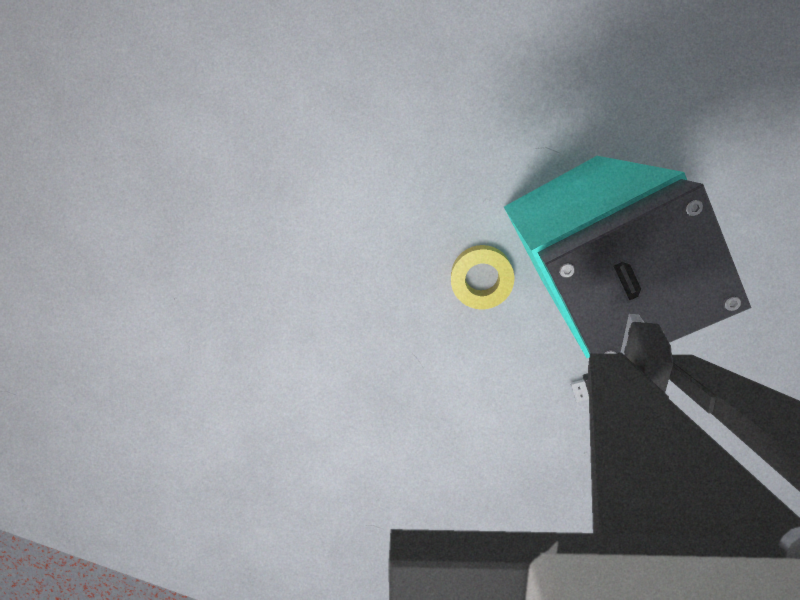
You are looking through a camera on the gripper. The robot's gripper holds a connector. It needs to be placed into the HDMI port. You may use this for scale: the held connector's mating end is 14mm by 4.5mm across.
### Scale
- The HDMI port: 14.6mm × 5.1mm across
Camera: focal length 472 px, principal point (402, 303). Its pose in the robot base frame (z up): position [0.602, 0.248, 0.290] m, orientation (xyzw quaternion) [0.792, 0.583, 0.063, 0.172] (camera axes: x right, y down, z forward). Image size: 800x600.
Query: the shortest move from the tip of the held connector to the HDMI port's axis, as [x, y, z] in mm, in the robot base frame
[-6.0, 9.3, 0.0]
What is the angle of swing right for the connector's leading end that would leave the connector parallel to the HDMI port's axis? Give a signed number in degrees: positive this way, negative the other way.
-7
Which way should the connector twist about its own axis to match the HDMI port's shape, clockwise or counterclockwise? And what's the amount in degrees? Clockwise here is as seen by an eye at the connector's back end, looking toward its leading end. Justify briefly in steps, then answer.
Across its leading end, its midline runs from (624, 334) to (640, 335)
Matched to the HDMI port, that would run from (624, 337) to (640, 332)
So it's rolled about 31° clockwise
So: Counterclockwise, 31°
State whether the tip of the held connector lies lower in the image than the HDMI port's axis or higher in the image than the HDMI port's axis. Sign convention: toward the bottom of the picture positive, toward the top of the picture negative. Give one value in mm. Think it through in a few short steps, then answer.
Leading end at (632, 334), HDMI port at (628, 280)
Gap along the axis ≈ 28.2 mm
Pushed straight in, it lands at (604, 302)
Its miss has a component of 23.4 px toward the bottom of the picture
Scale that way ≈ 2.72 px/mm
Offset = 23.4 / 2.72 = 8.6 mm
So: 8.6
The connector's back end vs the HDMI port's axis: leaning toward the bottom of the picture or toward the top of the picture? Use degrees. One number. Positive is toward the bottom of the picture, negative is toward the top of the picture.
5
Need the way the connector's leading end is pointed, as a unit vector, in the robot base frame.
[-0.04, 0.15, -0.99]
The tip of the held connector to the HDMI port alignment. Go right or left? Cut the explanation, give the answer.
Right
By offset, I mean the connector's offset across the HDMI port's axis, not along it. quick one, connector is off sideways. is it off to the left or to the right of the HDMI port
to the left
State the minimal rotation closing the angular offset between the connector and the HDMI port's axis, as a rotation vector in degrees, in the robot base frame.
[-8, -3, 0]
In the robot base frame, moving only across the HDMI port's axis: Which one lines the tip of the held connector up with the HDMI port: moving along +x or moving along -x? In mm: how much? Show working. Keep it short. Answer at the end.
Move right ≈ 6.9 mm, along [0.31, 0.95, 0.00]
Move toward the bottom of the picture ≈ -8.6 mm, along [0.95, -0.31, 0.00]
x: 6.9 × 0.31 + -8.6 × 0.95 = -6.0 mm
So: -x, 6.0 mm
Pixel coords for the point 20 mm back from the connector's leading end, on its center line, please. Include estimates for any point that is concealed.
(647, 371)
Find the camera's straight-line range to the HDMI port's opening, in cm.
18.3 cm
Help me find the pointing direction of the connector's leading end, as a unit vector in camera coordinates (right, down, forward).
[0.22, -0.42, 0.88]
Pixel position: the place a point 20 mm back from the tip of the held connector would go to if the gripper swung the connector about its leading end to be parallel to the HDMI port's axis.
(659, 366)
